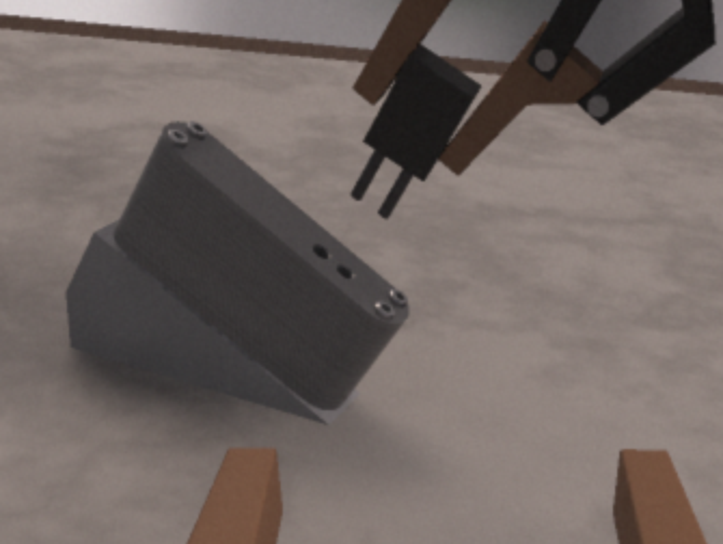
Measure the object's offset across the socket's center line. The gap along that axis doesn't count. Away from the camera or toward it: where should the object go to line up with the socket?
Away from it
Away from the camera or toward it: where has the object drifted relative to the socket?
Toward it
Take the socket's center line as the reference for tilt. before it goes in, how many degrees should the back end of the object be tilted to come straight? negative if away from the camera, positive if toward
-2.7°
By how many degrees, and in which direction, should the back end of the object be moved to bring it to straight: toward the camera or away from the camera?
2.7°, away from the camera
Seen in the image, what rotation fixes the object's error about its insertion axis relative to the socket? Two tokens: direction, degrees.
clockwise 8.6
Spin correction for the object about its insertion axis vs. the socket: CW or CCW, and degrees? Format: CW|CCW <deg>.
CW 8.6
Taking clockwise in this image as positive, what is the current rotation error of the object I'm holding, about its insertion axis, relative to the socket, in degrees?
-8.6°
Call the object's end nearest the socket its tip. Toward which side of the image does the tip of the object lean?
Right
